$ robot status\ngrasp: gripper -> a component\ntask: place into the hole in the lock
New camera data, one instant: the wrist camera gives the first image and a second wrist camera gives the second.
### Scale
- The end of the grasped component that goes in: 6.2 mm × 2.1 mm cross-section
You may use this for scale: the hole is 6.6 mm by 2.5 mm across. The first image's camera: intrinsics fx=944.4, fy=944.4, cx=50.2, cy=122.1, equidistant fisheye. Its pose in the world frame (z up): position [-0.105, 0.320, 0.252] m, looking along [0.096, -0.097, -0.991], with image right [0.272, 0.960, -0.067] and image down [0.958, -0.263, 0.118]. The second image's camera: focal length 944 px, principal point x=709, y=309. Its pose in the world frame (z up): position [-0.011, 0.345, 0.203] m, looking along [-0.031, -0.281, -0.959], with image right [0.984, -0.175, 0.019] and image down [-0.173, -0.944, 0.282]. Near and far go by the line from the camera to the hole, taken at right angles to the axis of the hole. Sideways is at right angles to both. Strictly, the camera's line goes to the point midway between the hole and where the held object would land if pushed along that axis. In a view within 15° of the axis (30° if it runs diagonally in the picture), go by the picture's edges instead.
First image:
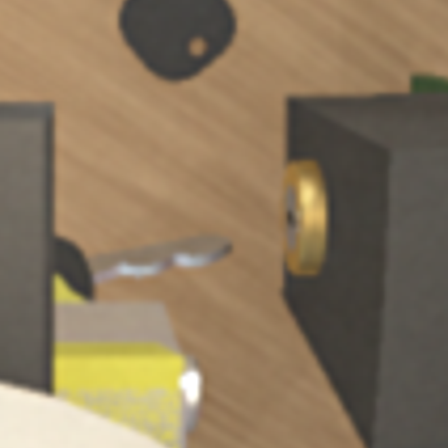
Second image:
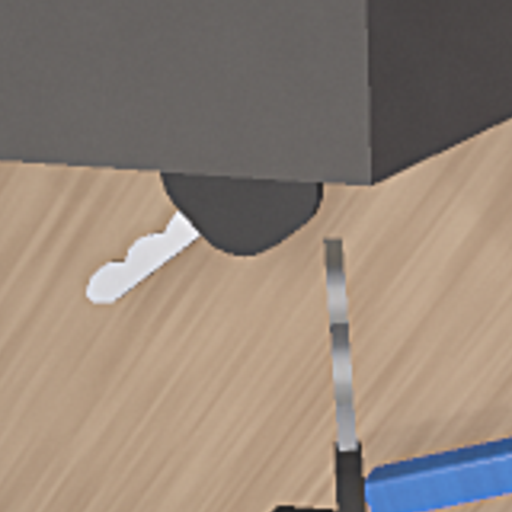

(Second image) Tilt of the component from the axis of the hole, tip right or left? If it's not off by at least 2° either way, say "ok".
ok
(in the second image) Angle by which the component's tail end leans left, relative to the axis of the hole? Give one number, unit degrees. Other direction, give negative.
-1.4
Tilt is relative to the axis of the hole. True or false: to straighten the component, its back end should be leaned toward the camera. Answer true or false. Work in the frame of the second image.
false
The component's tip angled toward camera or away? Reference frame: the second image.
away
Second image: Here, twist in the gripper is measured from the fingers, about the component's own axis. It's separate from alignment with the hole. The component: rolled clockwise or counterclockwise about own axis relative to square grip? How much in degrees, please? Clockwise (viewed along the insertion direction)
Hard to tell from this view: probably between 34.0° clockwise and 6.0° clockwise. I'd look again from closer, or from another side.
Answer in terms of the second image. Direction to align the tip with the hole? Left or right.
Left
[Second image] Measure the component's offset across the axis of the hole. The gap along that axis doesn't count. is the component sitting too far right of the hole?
yes
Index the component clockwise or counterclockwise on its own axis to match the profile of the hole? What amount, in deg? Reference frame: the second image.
Unclear from this view: somewhere between 2.0° counterclockwise and 30.0° counterclockwise. A closer look or another angle would help.
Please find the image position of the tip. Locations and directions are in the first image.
x=229, y=244
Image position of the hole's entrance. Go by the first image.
x=290, y=218
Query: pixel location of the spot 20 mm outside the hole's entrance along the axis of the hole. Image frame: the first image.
x=180, y=221
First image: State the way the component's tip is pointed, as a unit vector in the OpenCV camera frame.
[0.98, -0.16, 0.13]
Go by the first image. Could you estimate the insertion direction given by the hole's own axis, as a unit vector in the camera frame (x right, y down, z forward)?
[1.00, -0.02, -0.07]
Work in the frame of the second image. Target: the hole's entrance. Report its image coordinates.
x=289, y=145
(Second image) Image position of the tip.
x=333, y=238
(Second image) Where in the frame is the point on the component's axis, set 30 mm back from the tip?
x=350, y=478
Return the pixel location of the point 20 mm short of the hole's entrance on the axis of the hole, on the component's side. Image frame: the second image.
x=297, y=306
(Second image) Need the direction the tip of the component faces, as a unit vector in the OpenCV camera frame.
[-0.04, -1.00, -0.07]
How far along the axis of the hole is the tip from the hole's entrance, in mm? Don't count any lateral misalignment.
11 mm
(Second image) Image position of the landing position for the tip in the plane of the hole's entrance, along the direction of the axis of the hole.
x=329, y=148
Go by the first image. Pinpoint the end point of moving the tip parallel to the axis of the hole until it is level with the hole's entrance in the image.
x=290, y=243
